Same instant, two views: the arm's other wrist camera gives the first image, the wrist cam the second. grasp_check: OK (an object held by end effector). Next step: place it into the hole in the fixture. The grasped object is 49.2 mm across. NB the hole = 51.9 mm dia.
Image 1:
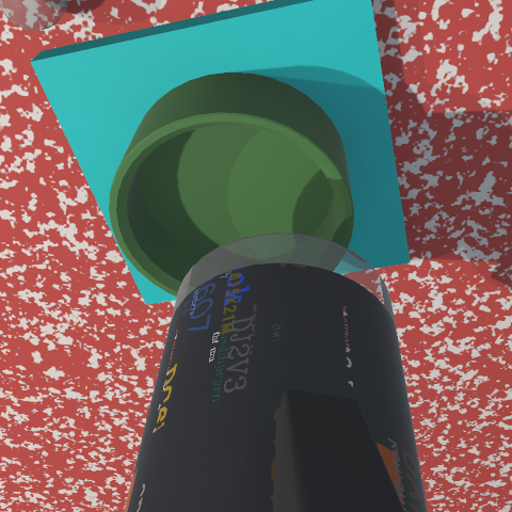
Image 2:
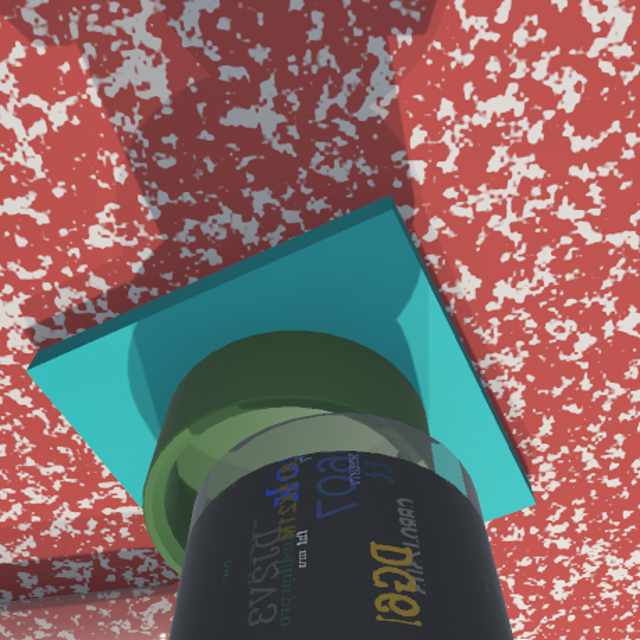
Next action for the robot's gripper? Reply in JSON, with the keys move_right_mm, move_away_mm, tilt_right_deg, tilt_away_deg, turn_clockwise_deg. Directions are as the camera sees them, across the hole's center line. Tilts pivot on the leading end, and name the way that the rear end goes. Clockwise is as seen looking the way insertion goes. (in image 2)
{"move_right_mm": -8.4, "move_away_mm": 16.0, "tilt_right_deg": -2, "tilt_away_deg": 0, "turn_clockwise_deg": 0}
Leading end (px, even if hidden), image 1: [284, 309]
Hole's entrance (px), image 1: [231, 222]
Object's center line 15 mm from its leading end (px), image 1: [282, 363]
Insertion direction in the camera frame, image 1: [0.01, -0.52, 0.86]
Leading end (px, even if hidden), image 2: [337, 517]
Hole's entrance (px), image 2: [292, 516]
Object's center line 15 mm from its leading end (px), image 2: [339, 587]
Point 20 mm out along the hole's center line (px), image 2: [286, 597]
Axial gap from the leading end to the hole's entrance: 16.2 mm
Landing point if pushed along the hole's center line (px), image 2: [337, 456]
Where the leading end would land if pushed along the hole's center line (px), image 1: [285, 262]
